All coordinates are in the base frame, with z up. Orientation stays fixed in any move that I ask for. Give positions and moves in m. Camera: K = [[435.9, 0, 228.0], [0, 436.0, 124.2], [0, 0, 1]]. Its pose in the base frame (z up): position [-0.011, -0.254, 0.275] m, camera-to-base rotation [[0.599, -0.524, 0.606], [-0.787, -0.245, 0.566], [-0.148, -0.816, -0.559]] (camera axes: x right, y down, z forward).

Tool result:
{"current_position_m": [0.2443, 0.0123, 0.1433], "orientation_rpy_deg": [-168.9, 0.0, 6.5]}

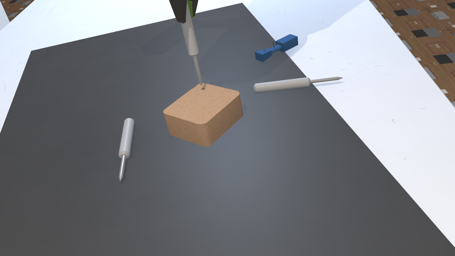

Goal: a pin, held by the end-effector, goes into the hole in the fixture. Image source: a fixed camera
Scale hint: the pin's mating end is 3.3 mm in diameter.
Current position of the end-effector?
[0.2443, 0.0123, 0.1433]
